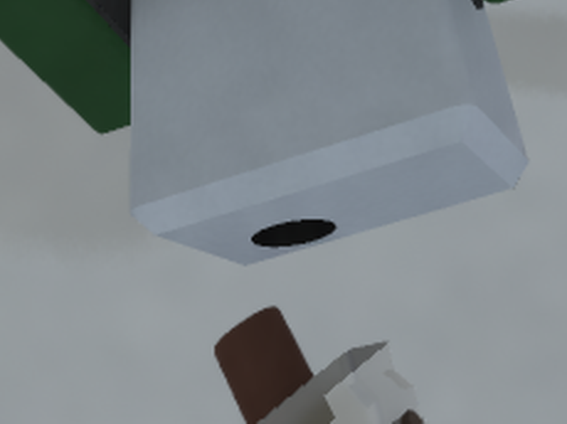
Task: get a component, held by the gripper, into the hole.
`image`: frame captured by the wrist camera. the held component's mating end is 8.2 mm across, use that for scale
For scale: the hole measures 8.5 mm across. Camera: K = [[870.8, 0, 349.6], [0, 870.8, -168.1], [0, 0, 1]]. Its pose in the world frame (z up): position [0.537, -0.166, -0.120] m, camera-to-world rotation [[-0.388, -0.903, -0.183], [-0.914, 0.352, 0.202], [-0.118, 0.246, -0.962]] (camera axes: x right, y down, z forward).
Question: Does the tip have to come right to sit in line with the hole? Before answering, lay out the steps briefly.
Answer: Tip at (245, 328), hole at (293, 233)
Gap along the axis ≈ 4.2 mm
Pushed straight in, it lands at (243, 287)
Its miss has a component of 55.3 px left
Scale that way ≈ 9.45 px/mm
Offset = 55.3 / 9.45 = 5.9 mm
Answer: Yes
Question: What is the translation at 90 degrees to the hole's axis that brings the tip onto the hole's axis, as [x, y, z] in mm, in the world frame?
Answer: [10.8, -13.0, 8.8]
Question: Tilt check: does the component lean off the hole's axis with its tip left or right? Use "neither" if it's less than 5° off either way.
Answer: Left
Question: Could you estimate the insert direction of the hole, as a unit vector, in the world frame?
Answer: [0.63, 0.00, -0.77]
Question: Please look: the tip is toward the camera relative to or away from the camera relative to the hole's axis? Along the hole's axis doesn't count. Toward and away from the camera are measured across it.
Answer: Away
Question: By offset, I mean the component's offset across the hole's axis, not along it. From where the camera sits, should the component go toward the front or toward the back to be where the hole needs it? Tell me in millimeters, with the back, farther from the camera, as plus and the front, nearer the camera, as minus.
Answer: -18.1 mm
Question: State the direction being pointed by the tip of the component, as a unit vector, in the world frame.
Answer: [0.69, 0.37, -0.62]
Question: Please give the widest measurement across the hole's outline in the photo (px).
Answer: 86 px
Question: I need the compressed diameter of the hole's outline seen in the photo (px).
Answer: 24 px
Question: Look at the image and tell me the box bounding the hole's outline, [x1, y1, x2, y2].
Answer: [251, 219, 336, 247]
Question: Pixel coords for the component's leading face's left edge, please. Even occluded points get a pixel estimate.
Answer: (214, 349)
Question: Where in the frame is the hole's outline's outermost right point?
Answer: (336, 227)
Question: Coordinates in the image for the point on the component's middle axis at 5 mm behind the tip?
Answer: (267, 372)
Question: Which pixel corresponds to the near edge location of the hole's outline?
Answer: (294, 220)
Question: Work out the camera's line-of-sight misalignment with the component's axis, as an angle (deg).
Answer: 78°
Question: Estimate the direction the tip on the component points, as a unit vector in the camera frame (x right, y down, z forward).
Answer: [-0.53, -0.65, 0.55]
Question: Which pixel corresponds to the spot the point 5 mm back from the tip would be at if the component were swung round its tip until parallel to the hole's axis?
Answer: (249, 380)
